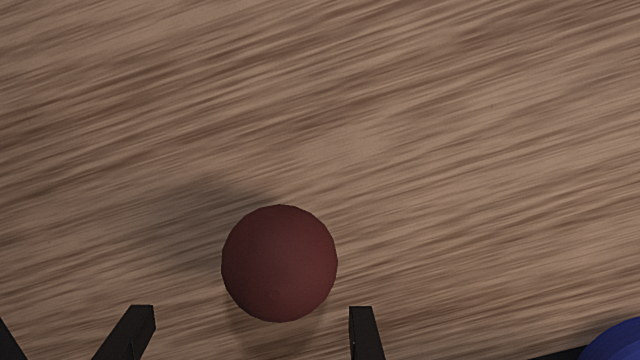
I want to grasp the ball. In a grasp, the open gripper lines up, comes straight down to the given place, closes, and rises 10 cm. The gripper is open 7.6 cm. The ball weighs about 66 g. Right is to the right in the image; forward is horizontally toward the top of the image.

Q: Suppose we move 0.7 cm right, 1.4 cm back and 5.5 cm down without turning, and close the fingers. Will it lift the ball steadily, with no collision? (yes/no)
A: yes

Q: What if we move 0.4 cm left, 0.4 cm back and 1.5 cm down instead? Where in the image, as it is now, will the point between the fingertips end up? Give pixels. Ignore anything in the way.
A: (246, 302)

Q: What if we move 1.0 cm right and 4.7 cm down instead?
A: (284, 258)
